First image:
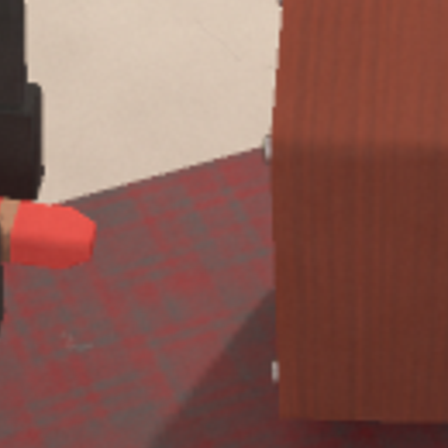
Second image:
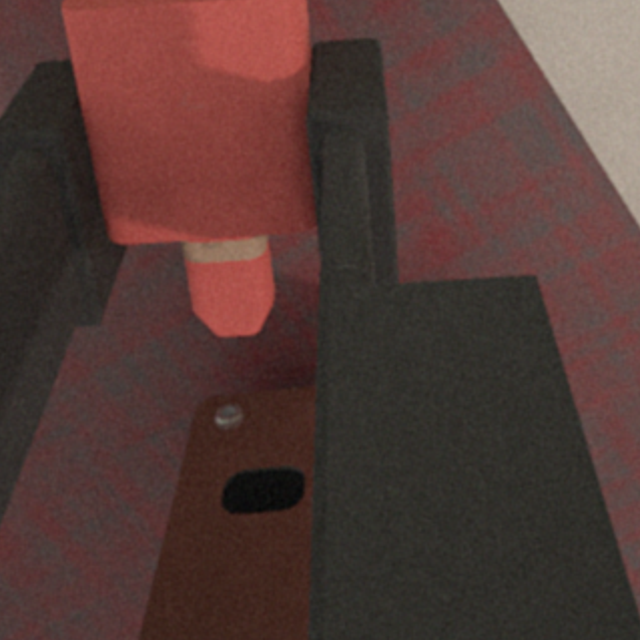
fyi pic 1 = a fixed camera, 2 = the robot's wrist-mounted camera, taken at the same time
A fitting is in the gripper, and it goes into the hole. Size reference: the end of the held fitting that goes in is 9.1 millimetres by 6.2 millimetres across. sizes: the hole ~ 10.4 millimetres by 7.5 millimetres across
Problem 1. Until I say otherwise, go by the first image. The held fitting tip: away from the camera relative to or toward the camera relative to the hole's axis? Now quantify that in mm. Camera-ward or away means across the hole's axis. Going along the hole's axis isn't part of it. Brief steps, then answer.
The first image: tip at (93, 241), hole at (281, 274)
The second image: tip at (237, 325), hole at (263, 489)
Let g be the gap along the axis, d the offset away from the first image's camera, and s the offset downward in the first image
s ≈ -4.0 mm
In the first image it looks 27.0 mm out along the axis: 1.0 g - 0.06 d = 27.0
In the second image it looks 0.9 mm across the axis (right is positive): 0.87 d - 0.5 s = 0.9
Solving: g = 26.9 mm, d = -1.3 mm
So: toward, 1.3 mm
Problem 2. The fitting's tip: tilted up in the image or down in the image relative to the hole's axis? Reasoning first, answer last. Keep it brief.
Tip at (93, 241)
10 mm back along its center line: (23, 232)
If it were straight, that would be at (23, 239)
The difference has a component of 7.1 px up in the image
At about 7.01 px/mm, that's 7.1 / 7.01 = 1.0 mm
Its tail end leans asin(1.0 / 10) = 6° that way, so its tip points down in the image
So: down
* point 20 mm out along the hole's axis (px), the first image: (142, 270)
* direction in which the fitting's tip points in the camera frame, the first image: [0.99, 0.13, 0.03]
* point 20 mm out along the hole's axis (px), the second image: (236, 357)
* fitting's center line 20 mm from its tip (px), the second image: (215, 174)
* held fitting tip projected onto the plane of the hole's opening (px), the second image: (275, 510)
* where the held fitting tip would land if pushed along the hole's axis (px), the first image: (281, 246)
